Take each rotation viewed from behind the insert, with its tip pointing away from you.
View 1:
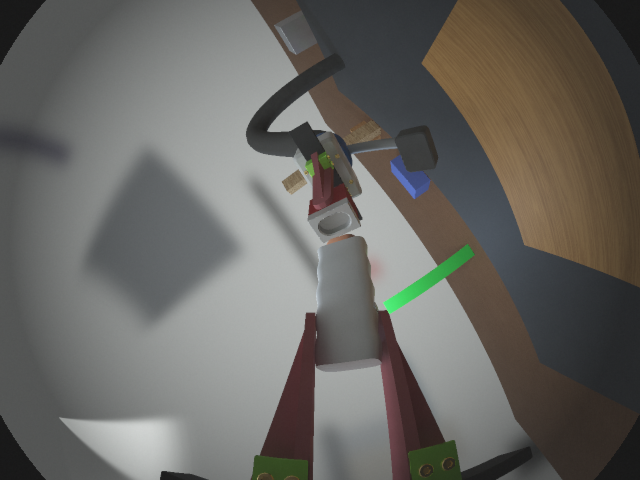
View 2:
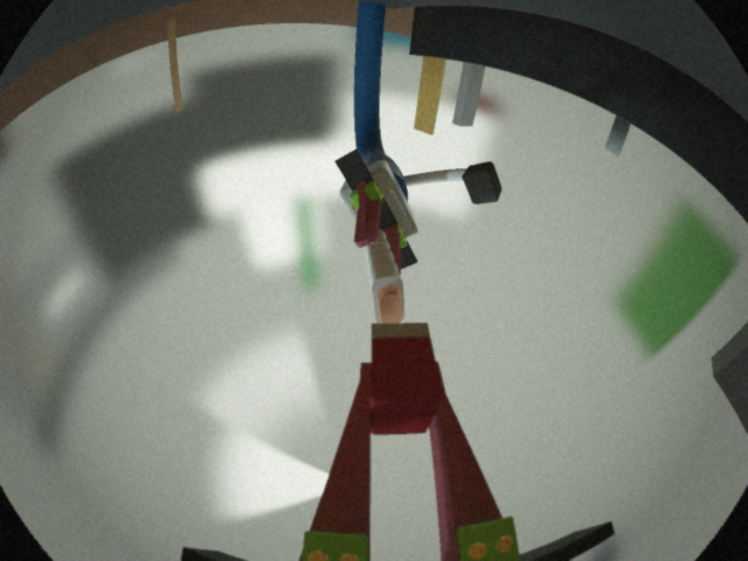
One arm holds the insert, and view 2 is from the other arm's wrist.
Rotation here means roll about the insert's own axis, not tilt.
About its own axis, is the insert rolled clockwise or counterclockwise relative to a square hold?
counterclockwise
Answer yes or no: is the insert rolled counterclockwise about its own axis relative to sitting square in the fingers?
yes
